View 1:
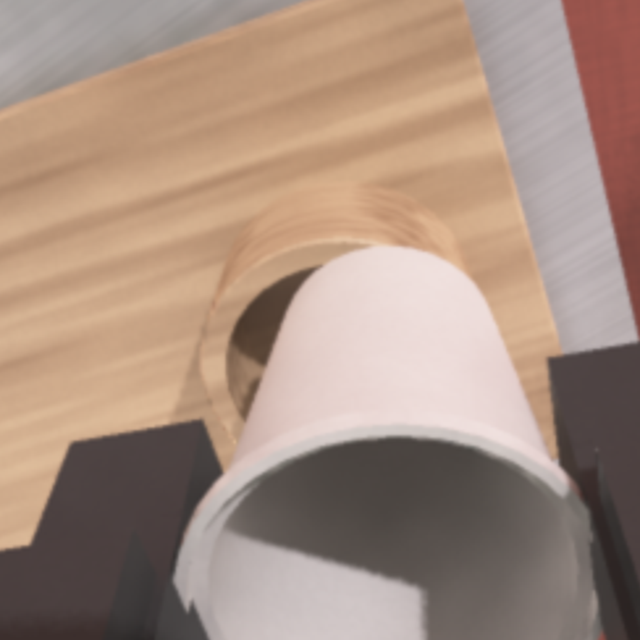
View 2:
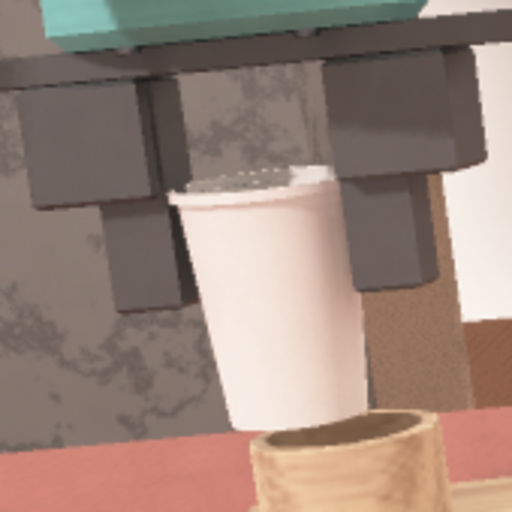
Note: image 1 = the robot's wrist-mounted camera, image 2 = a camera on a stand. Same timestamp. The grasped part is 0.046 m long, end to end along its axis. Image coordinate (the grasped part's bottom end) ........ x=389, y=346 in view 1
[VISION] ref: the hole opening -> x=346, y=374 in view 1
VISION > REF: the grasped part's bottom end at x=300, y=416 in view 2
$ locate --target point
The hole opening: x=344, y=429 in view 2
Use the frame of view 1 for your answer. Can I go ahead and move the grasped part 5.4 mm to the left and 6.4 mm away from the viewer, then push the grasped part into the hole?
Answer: Yes. It's already straight, so go ahead.

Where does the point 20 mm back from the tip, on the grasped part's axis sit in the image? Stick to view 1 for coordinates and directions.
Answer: x=391, y=436

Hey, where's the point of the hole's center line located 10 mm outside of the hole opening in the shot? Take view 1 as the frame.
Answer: x=344, y=415

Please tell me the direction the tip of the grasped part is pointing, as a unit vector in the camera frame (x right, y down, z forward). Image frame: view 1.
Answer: [-0.07, -0.55, 0.83]

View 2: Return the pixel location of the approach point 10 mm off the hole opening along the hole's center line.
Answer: x=337, y=379

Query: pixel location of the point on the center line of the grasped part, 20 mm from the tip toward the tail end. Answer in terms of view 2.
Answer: x=285, y=314

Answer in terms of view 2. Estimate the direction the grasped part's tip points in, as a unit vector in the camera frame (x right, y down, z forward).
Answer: [0.10, 0.97, 0.24]

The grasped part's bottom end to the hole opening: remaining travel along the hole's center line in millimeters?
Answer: 4.4 mm

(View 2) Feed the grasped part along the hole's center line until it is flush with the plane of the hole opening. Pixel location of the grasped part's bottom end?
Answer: x=304, y=438

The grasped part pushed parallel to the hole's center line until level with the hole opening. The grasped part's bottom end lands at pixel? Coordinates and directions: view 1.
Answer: x=389, y=330
